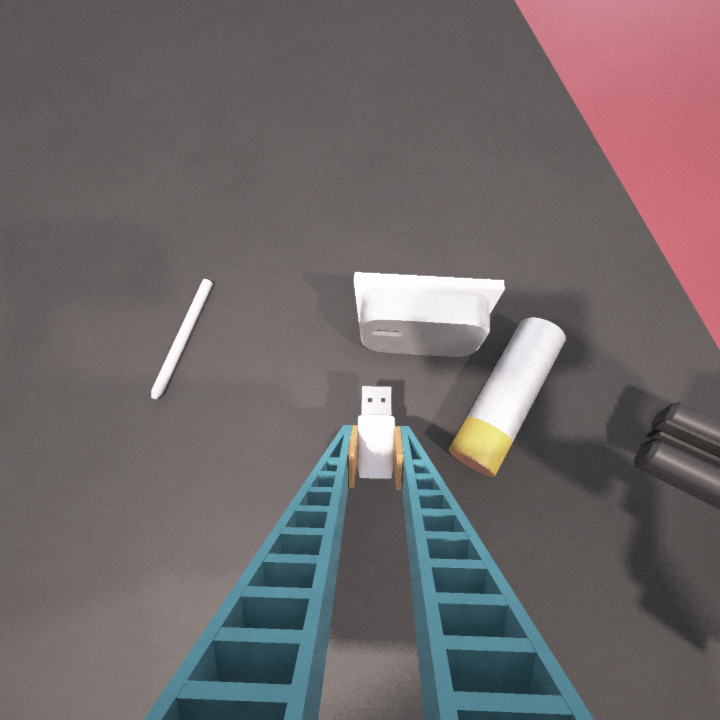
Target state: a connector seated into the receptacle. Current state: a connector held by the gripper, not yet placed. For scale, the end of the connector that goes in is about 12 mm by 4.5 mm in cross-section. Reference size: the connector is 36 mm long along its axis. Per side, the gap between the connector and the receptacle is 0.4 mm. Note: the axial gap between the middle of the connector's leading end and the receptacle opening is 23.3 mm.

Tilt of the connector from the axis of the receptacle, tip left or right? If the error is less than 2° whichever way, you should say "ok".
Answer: left

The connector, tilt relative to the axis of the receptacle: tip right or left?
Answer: left

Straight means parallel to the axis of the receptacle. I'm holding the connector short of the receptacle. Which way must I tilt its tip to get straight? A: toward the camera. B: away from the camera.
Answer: B

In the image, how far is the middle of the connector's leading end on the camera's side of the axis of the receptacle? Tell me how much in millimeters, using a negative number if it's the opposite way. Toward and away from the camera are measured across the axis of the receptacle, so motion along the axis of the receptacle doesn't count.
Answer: -2

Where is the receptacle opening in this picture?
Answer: [386, 333]

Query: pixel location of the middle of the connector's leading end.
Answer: [376, 387]

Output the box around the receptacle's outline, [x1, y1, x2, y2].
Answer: [371, 329, 401, 336]

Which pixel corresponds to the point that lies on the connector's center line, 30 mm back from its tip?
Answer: [375, 462]

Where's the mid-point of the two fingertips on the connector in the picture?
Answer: [375, 440]

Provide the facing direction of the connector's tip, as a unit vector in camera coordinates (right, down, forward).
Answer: [0.02, -0.98, 0.22]

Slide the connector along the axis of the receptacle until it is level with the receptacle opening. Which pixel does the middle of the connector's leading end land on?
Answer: [380, 335]
